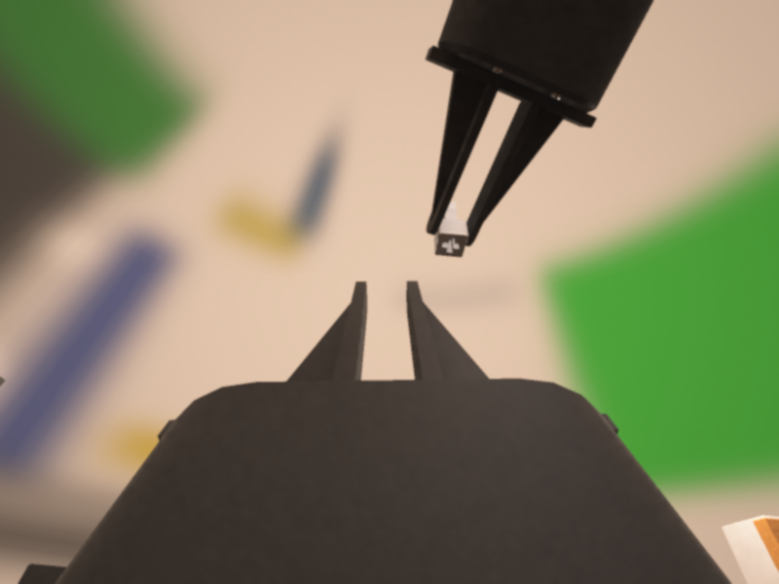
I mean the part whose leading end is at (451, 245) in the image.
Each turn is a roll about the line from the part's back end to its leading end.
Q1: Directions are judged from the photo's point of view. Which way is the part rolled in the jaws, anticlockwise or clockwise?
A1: Anticlockwise
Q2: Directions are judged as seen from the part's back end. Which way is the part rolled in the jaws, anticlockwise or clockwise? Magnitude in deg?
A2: 15.2° clockwise
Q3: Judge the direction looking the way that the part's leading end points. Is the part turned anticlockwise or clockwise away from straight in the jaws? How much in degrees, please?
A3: 15.2° clockwise
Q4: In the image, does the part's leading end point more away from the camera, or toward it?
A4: Toward
